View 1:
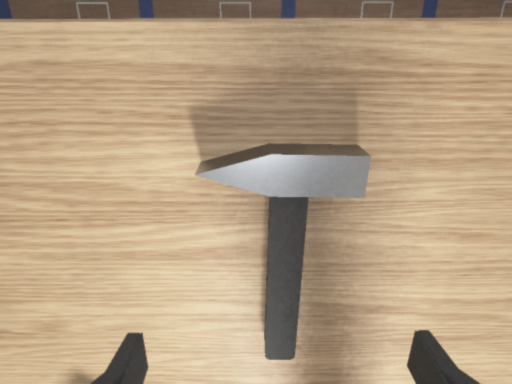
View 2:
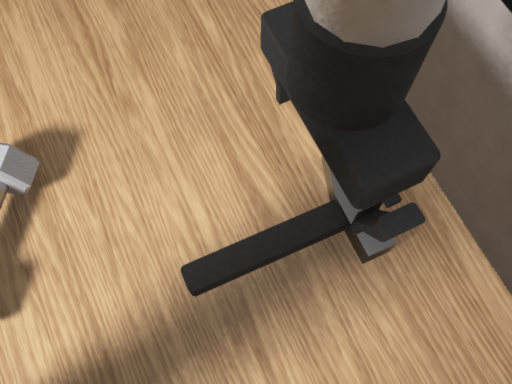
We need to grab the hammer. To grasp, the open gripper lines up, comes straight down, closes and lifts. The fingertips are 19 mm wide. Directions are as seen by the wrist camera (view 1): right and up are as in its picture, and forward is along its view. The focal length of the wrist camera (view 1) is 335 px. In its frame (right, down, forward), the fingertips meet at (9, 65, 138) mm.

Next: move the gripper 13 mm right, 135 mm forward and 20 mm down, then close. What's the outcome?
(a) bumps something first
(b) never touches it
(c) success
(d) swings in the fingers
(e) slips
d

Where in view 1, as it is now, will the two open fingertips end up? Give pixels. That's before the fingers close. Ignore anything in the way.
(215, 296) and (349, 295)
